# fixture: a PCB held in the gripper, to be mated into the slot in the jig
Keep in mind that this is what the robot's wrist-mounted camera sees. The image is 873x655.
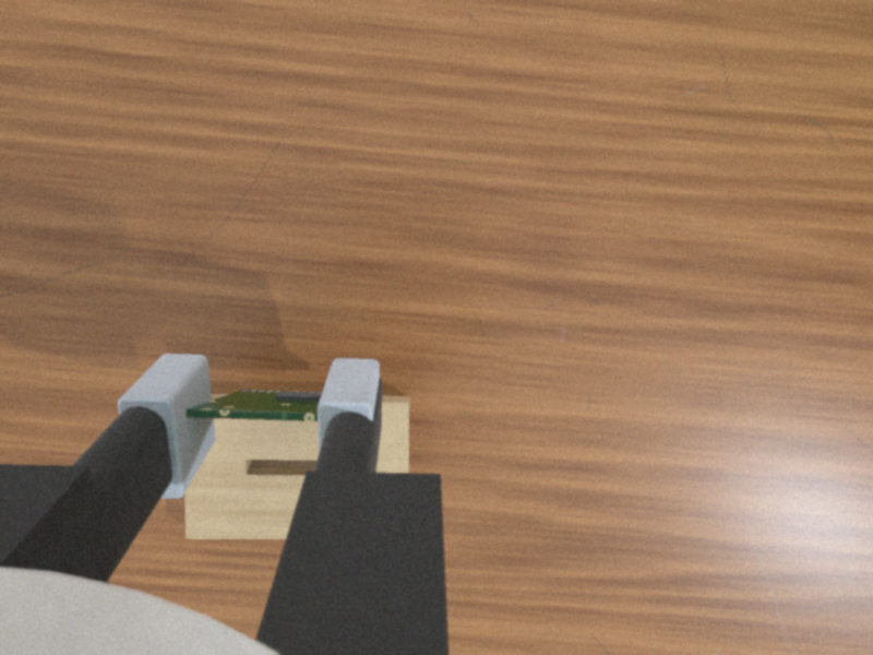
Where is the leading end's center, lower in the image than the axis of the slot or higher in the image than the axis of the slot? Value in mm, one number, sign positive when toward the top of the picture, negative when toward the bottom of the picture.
19

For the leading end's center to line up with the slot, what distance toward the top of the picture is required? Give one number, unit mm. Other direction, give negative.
-19

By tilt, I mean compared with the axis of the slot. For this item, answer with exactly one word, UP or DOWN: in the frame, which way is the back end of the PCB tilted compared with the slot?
UP

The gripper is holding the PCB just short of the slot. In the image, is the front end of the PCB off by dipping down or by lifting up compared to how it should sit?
down

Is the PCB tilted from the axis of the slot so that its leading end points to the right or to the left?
right

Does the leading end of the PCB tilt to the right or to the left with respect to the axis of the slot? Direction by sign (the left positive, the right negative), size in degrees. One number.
-2

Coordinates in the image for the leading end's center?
(294, 394)

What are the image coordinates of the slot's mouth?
(301, 467)

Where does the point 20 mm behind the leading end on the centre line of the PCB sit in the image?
(272, 404)

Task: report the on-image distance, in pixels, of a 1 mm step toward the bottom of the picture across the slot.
3.9

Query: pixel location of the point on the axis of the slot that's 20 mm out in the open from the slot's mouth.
(285, 495)

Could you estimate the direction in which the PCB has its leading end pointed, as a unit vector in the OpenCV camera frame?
[0.02, -0.02, 1.00]

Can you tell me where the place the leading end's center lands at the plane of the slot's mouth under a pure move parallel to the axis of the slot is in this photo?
(296, 392)

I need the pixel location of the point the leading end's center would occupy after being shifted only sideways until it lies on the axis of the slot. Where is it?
(299, 471)

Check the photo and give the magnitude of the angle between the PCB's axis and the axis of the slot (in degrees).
5
